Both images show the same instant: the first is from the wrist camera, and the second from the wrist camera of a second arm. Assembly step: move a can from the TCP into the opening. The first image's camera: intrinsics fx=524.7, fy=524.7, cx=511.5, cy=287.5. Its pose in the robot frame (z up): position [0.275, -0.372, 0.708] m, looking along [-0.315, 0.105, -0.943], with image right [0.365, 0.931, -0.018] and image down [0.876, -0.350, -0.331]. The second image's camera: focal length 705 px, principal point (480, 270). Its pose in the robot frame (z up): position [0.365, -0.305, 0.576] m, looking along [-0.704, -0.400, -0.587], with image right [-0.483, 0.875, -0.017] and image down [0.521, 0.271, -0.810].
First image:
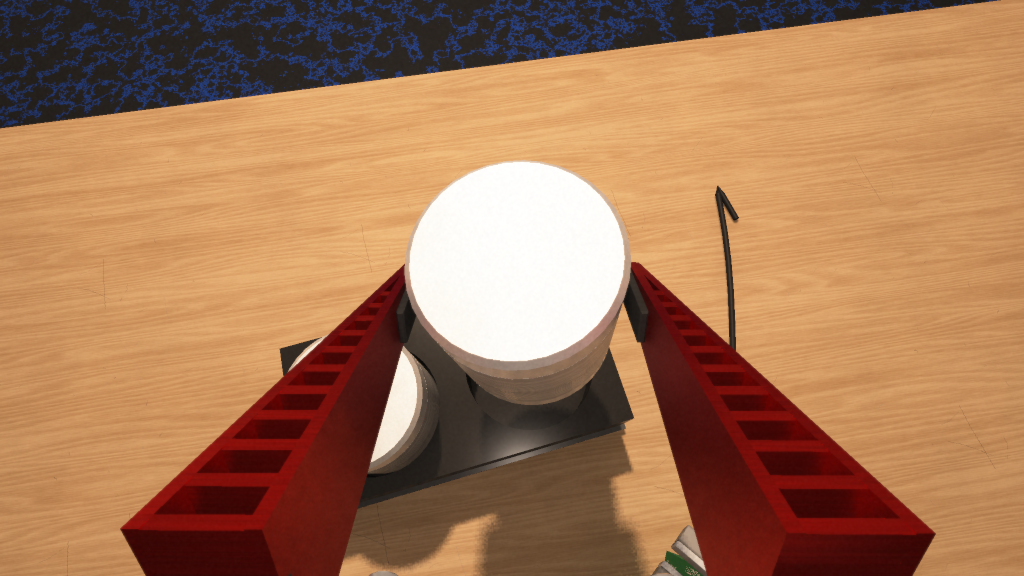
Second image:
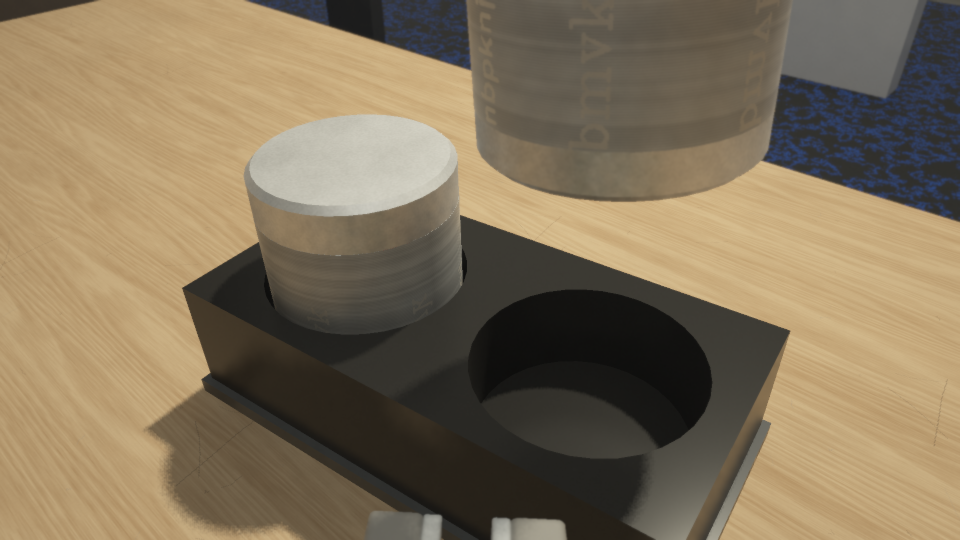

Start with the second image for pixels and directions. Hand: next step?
Swing the can's top 3° right and 3° to the near side, pivoting on its leading end. Move the can 1.7 mm left and 1.6 mm to the near side. Then slide it straight in.
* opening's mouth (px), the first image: (529, 364)
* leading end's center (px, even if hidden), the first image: (531, 326)
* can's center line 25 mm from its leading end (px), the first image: (527, 307)
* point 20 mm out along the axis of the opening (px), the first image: (529, 355)
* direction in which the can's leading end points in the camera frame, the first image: [0.10, 0.34, 0.94]
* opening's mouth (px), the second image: (587, 362)
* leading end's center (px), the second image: (617, 142)
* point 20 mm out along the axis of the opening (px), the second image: (593, 305)
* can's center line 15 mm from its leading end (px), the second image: (620, 75)
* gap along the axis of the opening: 65.1 mm
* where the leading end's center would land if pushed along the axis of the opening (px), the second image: (594, 359)
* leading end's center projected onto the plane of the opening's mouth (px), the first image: (529, 359)
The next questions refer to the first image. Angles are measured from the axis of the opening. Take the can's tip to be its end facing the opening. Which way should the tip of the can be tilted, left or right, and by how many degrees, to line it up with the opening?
Left, 5 degrees
